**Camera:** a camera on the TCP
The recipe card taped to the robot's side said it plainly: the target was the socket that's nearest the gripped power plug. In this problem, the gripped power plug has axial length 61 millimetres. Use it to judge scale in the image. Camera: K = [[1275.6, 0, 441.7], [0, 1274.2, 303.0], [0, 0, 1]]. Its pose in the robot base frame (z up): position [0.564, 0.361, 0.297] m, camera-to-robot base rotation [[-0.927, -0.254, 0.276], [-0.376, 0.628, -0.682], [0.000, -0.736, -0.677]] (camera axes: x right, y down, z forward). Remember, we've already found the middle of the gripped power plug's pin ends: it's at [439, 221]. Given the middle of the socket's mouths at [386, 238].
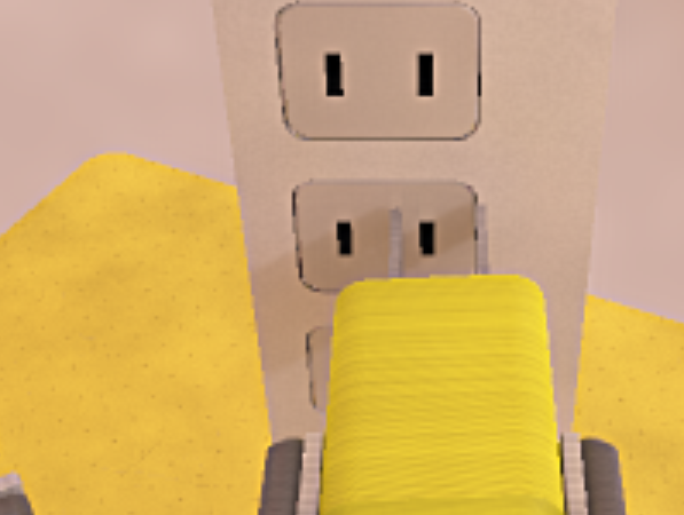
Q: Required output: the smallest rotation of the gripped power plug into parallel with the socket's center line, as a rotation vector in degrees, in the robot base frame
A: [1, 0, 0]
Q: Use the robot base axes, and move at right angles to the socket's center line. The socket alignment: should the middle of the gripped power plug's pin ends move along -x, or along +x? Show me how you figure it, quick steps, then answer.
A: Move right ≈ -8.1 mm, along [-0.93, -0.38, -0.04]
Move to the far side ≈ 4.8 mm, along [0.03, 0.01, -1.00]
x: -8.1 × -0.93 + 4.8 × 0.03 = 7.7 mm
Answer: +x
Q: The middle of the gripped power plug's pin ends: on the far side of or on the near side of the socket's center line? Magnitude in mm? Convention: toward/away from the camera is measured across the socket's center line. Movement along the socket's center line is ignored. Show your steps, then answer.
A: Tip at [439, 221], socket at [386, 238]
Gap along the axis ≈ 1.2 mm
Pushed straight in, it lands at [439, 216]
Its miss has a component of 24.2 px to the near side
Scale that way ≈ 5.07 px/mm
Offset = 24.2 / 5.07 = 4.8 mm
Answer: Near side, 4.8 mm
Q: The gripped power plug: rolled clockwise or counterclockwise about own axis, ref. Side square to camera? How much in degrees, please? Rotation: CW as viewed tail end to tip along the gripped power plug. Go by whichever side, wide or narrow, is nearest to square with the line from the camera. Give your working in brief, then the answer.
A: Across its tip, its midline runs from [392, 223] to [486, 219]
Square to the camera, that would run from [392, 221] to [486, 220]
So it's rolled about 3° counterclockwise
Answer: Counterclockwise, 3°
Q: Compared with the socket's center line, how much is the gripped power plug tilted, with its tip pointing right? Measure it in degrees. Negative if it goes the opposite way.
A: -1
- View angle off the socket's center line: 40°
